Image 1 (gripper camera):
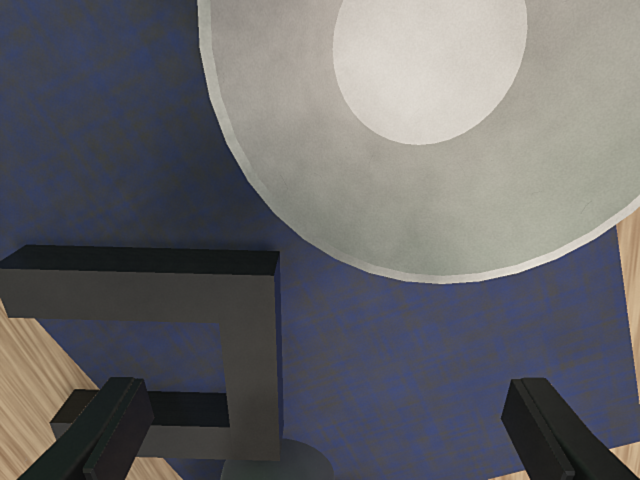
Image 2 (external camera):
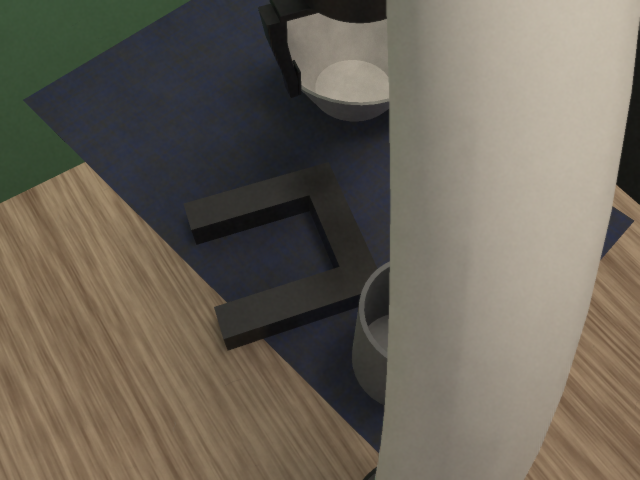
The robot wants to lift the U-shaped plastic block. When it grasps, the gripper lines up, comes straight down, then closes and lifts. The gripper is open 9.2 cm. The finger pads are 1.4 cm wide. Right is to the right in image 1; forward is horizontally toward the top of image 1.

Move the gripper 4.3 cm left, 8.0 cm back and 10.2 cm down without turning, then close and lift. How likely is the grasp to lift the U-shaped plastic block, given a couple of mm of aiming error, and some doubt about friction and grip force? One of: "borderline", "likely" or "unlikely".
likely

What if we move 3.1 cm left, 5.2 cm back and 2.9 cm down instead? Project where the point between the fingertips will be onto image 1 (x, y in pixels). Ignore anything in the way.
[245, 435]

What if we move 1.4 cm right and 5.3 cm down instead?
[362, 287]

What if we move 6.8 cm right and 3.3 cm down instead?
[529, 321]

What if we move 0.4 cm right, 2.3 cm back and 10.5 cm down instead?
[333, 271]

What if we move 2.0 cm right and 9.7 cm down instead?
[367, 238]

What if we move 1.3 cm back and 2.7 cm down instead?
[325, 362]

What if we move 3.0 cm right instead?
[443, 399]

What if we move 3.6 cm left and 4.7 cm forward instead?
[154, 233]
